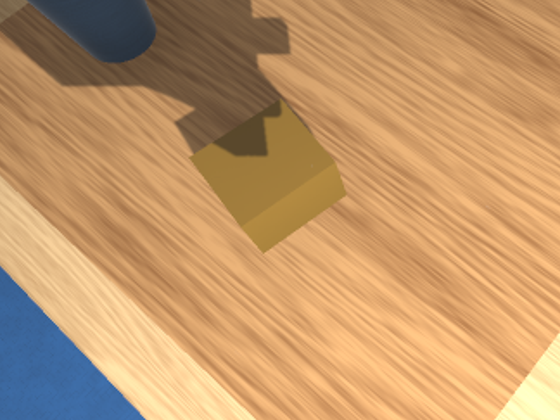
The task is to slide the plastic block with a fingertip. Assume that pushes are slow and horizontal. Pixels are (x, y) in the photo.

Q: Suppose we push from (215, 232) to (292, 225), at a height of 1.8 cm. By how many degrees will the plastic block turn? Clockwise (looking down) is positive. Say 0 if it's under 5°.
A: -39
